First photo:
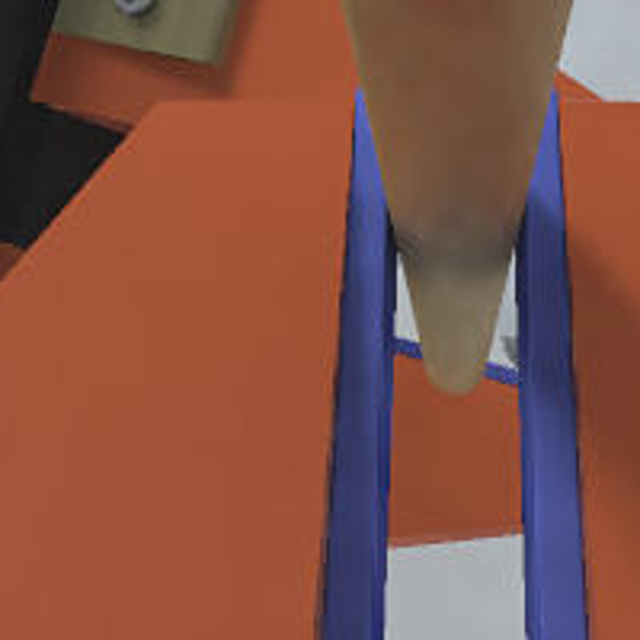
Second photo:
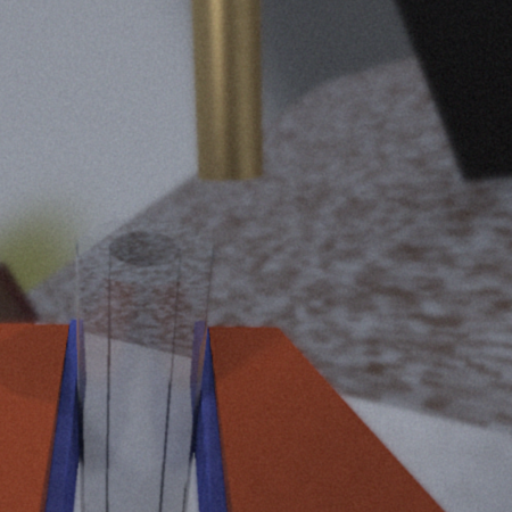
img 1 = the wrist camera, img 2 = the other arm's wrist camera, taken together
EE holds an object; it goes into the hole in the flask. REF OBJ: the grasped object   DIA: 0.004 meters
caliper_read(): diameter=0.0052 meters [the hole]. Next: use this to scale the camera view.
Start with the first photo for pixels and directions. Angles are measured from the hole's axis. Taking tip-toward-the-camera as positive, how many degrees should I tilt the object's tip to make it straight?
17 degrees
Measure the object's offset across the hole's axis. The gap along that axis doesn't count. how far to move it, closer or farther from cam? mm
closer, 5 mm
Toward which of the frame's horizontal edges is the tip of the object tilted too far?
Toward the bottom edge
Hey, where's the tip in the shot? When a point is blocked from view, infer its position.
(455, 363)
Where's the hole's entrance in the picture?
(565, 314)
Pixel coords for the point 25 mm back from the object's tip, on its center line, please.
(456, 332)
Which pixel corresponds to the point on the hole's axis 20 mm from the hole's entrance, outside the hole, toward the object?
(478, 289)
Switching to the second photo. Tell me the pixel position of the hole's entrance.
(145, 248)
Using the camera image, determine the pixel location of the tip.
(230, 177)
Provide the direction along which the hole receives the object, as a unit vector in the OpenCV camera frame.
[-0.04, 0.86, 0.51]
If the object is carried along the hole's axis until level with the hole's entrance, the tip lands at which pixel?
(218, 282)
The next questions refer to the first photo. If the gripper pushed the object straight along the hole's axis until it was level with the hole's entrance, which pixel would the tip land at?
(489, 368)
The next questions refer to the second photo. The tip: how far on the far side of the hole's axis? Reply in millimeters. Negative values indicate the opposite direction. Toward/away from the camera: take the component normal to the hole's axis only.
-4
